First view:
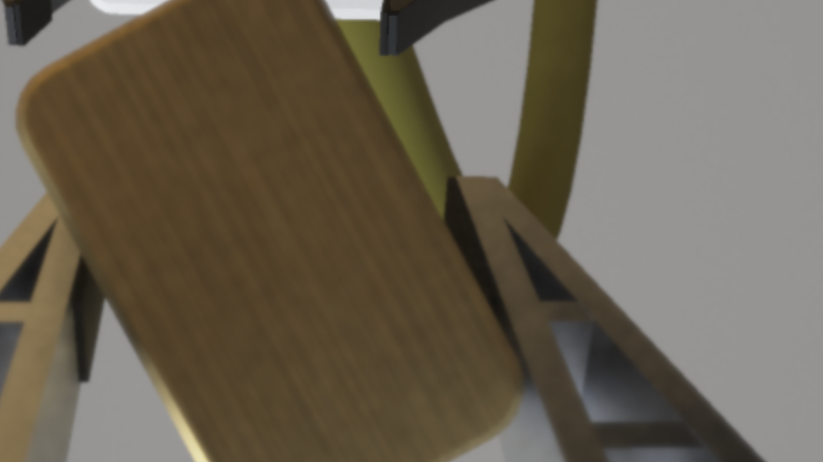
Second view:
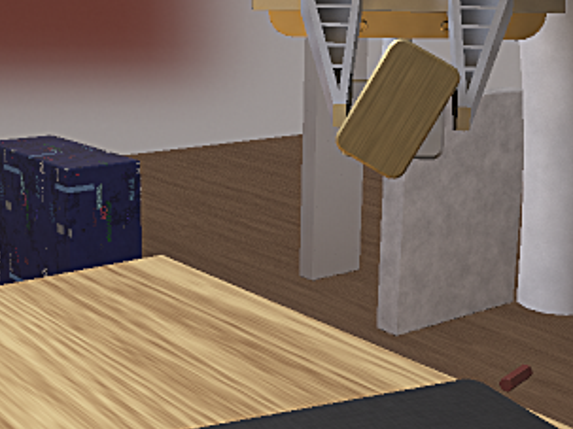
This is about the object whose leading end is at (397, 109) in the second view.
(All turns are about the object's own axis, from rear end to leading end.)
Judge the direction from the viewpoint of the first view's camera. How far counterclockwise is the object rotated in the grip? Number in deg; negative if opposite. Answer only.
29
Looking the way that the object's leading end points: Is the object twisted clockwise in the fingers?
no
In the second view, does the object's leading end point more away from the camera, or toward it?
toward
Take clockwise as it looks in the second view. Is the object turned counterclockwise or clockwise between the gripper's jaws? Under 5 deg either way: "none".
clockwise
